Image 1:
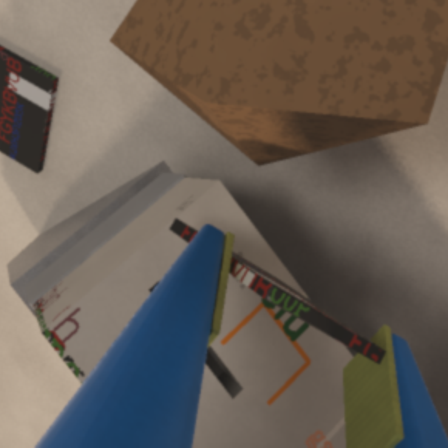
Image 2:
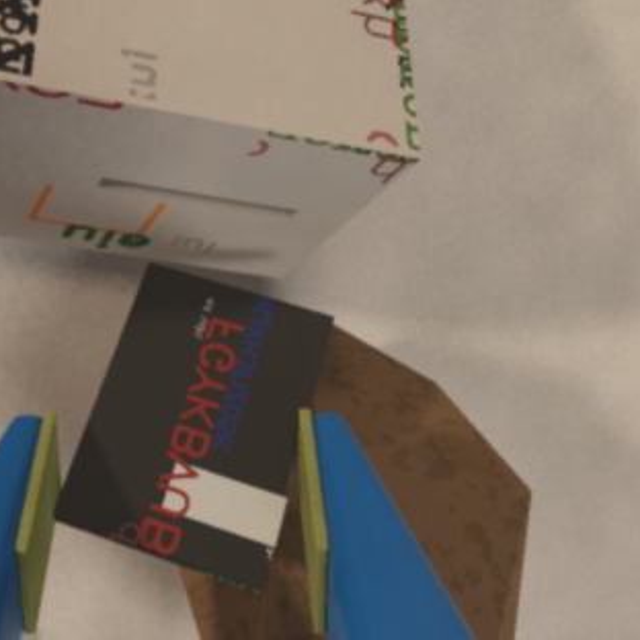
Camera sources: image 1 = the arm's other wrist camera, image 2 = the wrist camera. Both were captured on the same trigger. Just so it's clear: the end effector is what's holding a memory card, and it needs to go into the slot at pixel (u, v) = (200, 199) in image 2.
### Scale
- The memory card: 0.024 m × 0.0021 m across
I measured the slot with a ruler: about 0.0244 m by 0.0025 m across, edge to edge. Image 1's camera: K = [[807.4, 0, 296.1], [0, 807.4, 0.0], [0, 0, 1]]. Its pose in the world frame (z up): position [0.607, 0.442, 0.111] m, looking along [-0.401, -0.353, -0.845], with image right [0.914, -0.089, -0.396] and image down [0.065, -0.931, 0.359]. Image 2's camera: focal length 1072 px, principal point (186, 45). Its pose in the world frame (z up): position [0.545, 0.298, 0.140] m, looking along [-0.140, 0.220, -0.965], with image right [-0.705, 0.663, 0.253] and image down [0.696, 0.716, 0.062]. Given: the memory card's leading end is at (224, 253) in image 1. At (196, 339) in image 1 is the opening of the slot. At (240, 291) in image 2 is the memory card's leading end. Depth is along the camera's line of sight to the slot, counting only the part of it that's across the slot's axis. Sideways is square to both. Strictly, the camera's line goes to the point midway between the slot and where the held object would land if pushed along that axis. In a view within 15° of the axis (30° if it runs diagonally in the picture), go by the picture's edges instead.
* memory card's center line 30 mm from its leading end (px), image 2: (161, 536)
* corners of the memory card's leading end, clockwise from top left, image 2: (149, 260), (334, 315), (333, 322), (149, 268)
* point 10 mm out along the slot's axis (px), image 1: (210, 352)
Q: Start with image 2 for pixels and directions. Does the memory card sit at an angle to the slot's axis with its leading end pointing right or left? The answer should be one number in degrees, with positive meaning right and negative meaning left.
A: 17
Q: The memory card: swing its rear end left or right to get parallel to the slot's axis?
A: right
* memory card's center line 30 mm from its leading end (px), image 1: (321, 321)
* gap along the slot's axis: 5.9 mm
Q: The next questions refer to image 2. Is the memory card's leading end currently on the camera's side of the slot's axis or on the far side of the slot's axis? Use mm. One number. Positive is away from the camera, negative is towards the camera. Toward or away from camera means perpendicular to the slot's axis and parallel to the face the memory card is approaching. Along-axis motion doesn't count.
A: 14.3
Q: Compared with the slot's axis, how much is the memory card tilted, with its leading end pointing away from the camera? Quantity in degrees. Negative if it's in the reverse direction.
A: 5
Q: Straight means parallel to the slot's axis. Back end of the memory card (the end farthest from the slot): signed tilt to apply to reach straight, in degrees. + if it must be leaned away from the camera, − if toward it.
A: 5°
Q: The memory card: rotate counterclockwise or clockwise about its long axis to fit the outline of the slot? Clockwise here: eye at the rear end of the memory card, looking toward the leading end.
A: clockwise
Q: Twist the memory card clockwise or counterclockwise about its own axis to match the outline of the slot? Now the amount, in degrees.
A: clockwise, 21 degrees
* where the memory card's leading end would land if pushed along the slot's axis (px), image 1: (215, 250)
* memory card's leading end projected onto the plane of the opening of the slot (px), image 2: (239, 247)
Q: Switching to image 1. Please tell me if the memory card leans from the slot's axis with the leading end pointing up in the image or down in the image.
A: up
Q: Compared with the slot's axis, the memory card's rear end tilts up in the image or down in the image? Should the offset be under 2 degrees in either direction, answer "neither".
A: down
